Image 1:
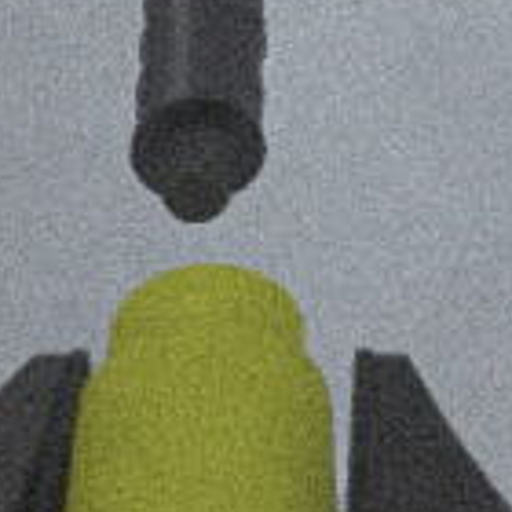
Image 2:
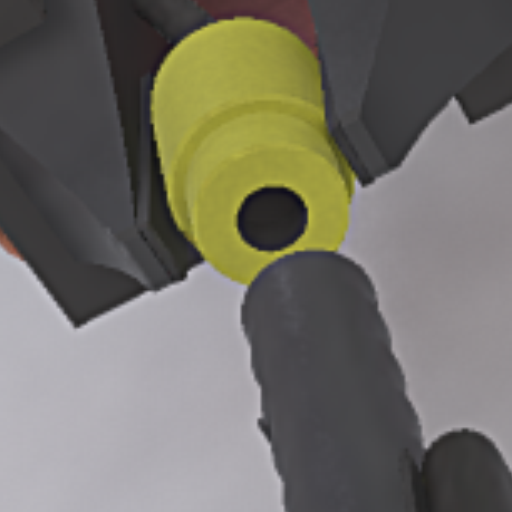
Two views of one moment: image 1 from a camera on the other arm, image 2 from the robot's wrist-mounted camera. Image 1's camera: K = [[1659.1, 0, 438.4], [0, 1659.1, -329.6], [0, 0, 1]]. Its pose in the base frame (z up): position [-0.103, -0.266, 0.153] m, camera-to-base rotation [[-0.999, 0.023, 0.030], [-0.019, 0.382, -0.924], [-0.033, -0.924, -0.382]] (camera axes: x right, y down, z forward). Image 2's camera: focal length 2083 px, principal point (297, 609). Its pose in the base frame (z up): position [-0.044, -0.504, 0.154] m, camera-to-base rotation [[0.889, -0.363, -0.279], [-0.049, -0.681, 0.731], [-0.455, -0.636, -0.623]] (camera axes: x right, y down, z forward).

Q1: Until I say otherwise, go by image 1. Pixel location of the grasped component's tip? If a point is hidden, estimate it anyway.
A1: (196, 201)
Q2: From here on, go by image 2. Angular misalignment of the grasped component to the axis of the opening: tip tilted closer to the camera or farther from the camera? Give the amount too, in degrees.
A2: 0.0°
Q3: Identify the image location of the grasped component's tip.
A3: (299, 278)
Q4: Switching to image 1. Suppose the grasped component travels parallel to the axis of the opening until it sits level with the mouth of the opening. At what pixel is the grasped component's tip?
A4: (192, 328)
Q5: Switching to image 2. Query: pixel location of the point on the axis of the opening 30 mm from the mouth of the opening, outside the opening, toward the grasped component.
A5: (325, 405)
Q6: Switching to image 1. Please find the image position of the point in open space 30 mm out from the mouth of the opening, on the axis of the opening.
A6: (213, 58)
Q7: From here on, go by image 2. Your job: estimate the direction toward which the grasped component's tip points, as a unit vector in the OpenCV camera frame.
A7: [-0.13, -0.60, 0.79]
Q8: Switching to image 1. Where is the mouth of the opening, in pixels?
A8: (207, 332)
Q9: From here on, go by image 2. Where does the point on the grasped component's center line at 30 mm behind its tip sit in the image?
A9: (359, 488)
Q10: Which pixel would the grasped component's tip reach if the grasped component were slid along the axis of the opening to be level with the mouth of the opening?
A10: (279, 208)
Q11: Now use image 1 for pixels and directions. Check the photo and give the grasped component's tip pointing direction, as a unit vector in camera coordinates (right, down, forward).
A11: [0.10, 0.42, -0.90]
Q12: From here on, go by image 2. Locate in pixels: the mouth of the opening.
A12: (272, 219)
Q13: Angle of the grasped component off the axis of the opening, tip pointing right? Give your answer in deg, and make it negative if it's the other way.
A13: +0.2
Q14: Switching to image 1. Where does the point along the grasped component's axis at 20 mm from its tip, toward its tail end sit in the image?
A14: (202, 36)
